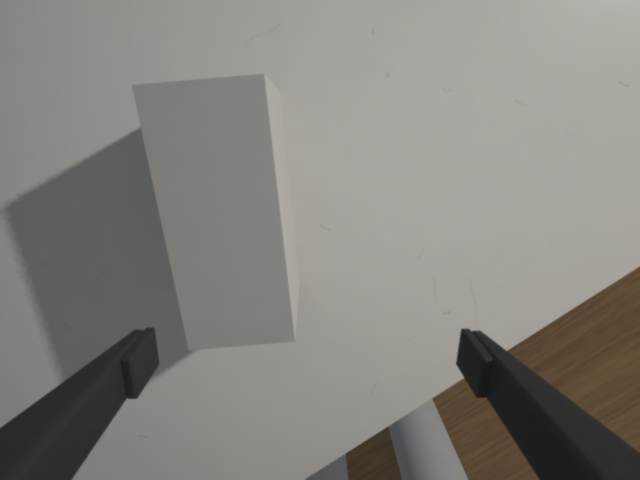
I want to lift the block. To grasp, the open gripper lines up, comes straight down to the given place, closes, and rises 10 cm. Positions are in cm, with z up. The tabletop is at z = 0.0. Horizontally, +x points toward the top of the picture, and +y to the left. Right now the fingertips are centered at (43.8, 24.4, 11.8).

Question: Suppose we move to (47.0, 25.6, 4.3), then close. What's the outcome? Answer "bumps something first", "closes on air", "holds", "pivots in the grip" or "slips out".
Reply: bumps something first

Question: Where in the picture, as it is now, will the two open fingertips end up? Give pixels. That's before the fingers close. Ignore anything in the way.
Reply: (187, 186) and (374, 189)

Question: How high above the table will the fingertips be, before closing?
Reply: 4.3 cm

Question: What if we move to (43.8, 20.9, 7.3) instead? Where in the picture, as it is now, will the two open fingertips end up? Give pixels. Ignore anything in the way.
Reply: (291, 279) and (500, 280)

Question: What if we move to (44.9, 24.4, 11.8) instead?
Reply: (152, 307) and (462, 308)

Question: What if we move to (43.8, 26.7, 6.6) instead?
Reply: (151, 273) and (353, 274)

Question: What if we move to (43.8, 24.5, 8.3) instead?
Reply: (191, 291) and (417, 292)
